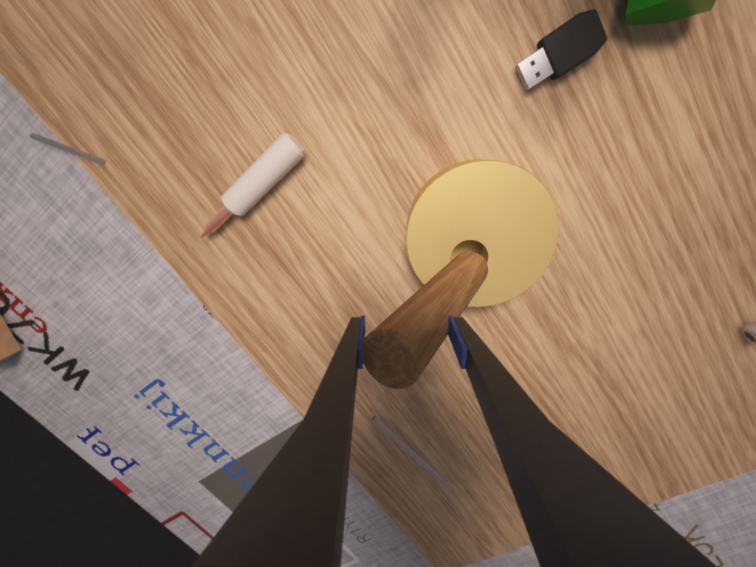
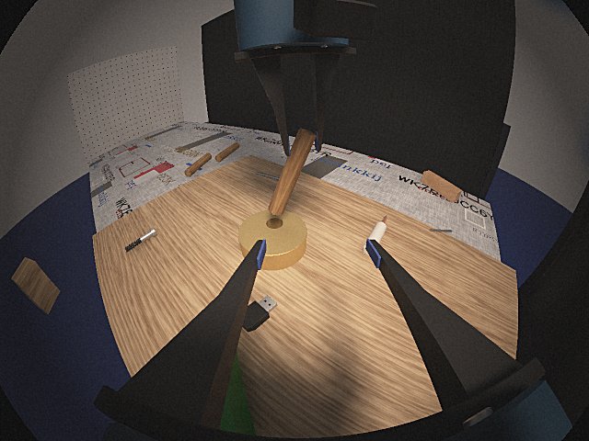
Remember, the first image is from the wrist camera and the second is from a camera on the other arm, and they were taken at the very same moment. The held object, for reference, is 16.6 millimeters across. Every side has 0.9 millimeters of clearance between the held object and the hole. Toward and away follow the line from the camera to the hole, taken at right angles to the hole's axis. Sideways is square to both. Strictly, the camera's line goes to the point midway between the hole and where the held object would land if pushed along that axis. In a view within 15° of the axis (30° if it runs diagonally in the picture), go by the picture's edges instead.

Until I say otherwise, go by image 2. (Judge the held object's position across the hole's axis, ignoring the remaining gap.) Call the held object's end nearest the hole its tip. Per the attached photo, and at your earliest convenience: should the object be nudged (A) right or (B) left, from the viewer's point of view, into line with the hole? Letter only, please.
B
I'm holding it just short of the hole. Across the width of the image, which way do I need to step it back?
To the left.
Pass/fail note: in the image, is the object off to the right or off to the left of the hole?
Off to the right
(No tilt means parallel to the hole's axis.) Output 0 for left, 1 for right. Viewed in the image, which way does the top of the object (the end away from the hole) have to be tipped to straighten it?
0
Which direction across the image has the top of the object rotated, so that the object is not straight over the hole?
Right
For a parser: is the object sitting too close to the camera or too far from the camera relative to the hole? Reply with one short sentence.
It is too far from the camera.
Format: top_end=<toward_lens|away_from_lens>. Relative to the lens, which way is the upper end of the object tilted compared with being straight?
top_end=away_from_lens
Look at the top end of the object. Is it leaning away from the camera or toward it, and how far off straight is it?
Away from the camera, 2 degrees
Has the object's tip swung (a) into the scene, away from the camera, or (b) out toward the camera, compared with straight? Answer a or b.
b
